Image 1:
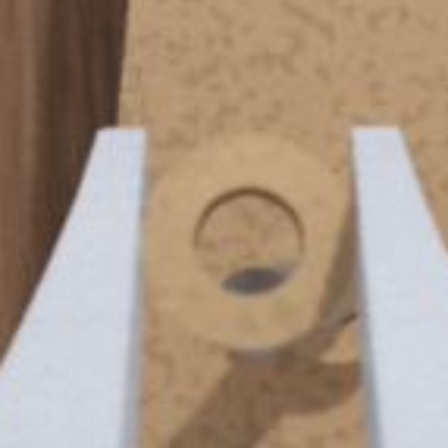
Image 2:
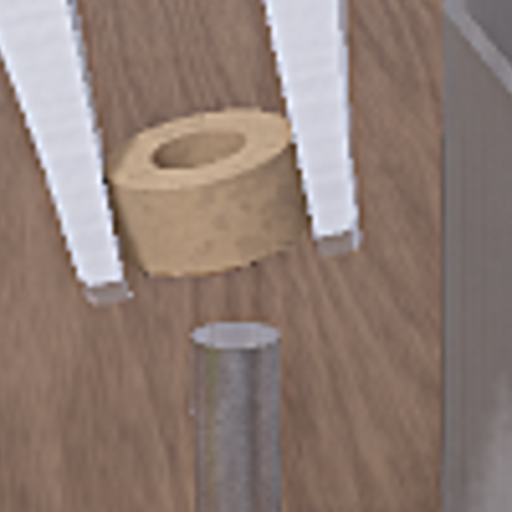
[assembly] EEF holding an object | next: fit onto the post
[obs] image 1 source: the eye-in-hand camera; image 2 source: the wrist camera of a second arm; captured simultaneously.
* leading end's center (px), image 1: (249, 248)
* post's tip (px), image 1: (255, 311)
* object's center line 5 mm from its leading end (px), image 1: (249, 243)
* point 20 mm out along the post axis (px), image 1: (200, 330)
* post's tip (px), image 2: (235, 335)
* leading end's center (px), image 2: (217, 236)
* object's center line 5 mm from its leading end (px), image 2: (204, 180)
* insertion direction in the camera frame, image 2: [0.02, 0.97, 0.23]
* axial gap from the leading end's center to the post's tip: 10 mm
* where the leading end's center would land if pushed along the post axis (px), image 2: (219, 355)
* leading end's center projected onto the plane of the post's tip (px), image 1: (274, 243)
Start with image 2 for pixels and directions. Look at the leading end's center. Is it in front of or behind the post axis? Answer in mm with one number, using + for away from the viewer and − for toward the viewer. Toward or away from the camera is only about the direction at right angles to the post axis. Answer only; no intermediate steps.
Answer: -5
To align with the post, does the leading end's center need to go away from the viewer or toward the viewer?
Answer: away
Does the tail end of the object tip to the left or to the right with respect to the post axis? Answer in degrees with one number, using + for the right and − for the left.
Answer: -11.3
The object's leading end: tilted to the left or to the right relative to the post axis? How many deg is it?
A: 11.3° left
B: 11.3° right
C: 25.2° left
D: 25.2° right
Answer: B
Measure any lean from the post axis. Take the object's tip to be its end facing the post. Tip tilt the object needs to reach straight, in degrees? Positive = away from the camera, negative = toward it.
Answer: -6.3°
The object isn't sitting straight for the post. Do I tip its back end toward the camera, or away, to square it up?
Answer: Away
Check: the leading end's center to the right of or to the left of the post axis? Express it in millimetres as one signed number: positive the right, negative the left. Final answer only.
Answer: -1
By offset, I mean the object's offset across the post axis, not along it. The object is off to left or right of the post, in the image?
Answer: Left
